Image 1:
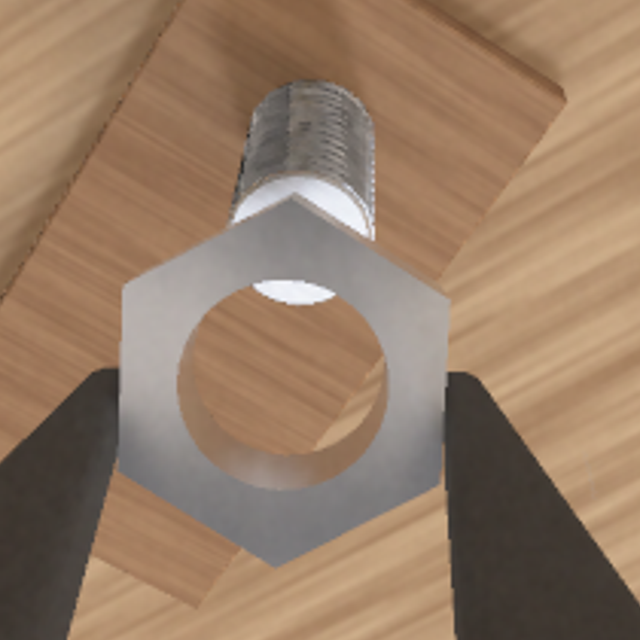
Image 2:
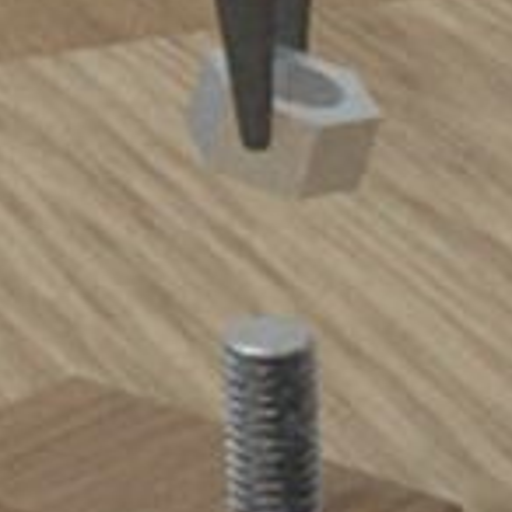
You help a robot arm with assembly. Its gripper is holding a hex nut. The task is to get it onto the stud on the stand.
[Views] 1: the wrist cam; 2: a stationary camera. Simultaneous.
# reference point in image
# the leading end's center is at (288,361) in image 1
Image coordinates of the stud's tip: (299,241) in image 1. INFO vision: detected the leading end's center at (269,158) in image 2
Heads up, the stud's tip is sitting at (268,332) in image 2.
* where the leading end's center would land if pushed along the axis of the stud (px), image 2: (277,334)
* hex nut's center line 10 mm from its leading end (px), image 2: (287,103)
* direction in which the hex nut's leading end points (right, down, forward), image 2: [-0.27, 0.88, 0.39]
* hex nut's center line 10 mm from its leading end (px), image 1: (284,378)
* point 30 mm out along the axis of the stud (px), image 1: (283,376)
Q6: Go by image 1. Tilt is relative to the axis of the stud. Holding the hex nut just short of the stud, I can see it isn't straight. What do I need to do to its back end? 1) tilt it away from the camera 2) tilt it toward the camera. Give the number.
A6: 1
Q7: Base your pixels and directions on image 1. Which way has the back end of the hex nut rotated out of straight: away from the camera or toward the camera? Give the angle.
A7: Toward the camera, 19.3°
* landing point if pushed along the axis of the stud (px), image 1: (304,227)
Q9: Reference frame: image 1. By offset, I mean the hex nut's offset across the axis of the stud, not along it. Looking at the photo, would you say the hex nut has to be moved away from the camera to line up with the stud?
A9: Yes
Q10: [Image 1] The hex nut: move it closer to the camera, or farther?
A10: Farther
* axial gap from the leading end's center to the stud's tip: 30.2 mm
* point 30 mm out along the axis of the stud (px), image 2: (260,158)
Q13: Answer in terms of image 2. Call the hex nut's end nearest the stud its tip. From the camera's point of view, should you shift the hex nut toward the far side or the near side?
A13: The far side
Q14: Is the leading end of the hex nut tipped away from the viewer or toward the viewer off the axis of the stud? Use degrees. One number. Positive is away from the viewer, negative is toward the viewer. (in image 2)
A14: 5.3
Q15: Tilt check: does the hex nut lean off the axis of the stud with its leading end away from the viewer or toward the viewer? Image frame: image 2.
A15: away
